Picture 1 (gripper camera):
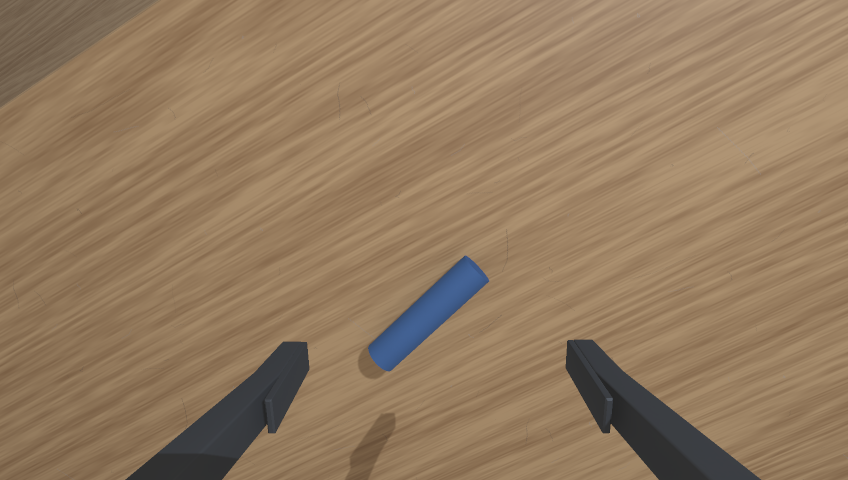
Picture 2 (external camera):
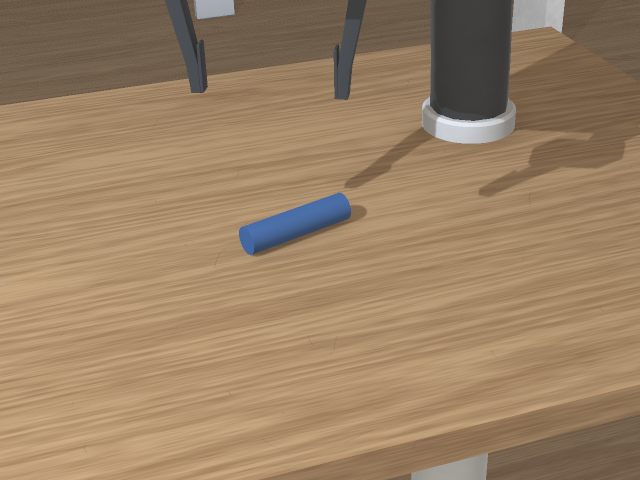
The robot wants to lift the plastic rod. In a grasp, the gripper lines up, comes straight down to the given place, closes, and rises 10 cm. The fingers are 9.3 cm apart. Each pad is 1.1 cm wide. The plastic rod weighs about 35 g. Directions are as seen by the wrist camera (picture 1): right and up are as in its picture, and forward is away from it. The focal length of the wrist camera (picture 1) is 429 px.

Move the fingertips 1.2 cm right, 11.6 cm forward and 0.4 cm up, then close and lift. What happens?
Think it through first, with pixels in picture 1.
Open fingertips: (376, 299) and (523, 298)
Their height above the table: 2.6 cm
Way in: clear.
Between the pads: nothing. They close 0.2 cm short of it.
Answer: The fingers miss it, and close on air.
